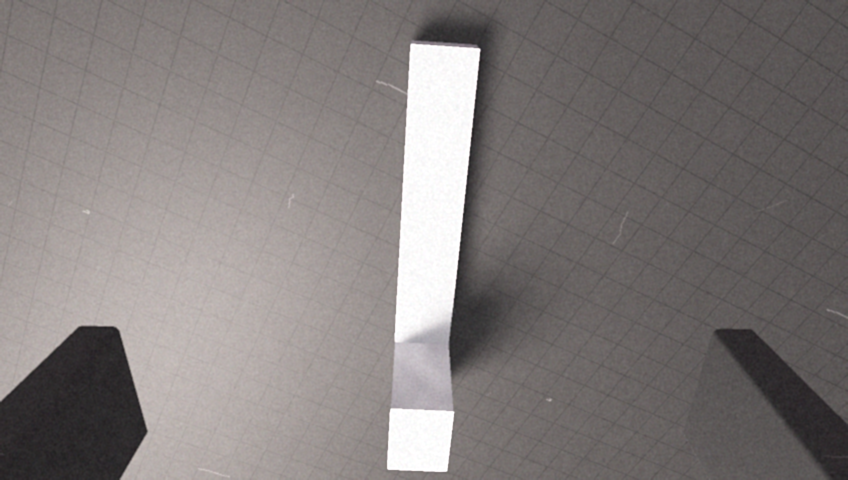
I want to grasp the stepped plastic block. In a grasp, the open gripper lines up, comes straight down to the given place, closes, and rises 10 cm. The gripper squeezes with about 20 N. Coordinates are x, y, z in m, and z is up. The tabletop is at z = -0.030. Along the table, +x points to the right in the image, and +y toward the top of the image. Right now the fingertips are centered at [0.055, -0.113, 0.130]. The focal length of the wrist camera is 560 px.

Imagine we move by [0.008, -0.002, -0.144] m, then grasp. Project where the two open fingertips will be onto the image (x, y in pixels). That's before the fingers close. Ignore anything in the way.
[328, 133] and [550, 135]

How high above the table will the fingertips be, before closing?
0.016 m

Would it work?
No.
